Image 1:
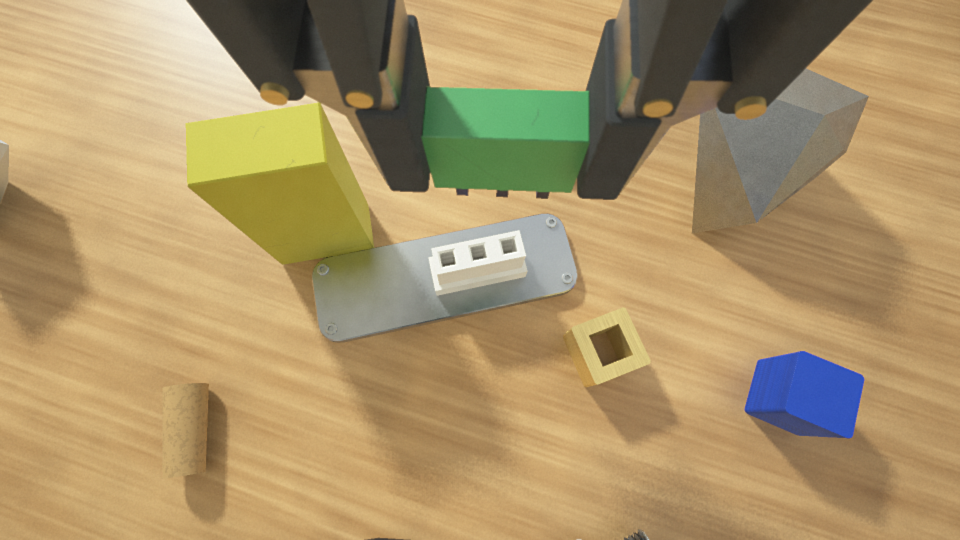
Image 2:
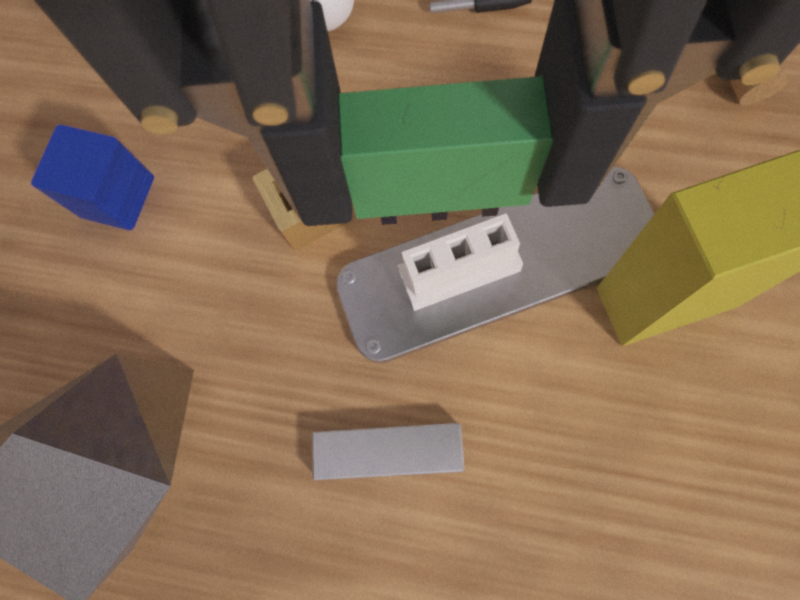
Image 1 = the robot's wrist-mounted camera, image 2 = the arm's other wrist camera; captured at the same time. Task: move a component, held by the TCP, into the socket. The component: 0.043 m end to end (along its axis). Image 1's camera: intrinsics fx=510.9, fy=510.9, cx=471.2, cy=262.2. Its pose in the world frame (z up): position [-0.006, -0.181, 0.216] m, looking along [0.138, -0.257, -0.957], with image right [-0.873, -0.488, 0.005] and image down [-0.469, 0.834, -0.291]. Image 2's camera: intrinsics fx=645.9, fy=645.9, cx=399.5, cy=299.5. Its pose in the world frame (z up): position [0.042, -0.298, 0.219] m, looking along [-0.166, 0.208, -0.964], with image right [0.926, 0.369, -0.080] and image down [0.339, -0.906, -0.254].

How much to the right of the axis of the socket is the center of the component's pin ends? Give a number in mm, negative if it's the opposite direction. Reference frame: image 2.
-5.7
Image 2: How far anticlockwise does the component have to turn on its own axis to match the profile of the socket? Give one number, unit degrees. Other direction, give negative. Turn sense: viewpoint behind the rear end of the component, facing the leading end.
16
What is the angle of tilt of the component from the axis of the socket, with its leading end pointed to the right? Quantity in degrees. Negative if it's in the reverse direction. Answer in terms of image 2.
-2
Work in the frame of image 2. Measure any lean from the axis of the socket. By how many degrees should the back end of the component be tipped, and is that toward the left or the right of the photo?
2°, toward the left.
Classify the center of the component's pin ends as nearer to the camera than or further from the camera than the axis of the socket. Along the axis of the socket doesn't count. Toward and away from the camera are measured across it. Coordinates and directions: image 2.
nearer
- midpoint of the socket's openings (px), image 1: (478, 252)
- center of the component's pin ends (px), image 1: (502, 191)
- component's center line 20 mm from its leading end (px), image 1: (503, 160)
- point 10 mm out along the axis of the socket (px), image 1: (479, 243)
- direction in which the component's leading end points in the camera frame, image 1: [0.04, 0.28, 0.96]
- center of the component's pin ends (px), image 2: (438, 213)
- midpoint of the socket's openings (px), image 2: (460, 247)
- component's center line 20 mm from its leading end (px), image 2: (440, 174)
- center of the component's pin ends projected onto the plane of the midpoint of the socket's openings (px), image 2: (441, 267)
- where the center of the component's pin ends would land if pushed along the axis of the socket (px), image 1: (495, 239)
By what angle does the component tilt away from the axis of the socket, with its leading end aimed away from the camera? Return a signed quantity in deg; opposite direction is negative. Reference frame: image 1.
1
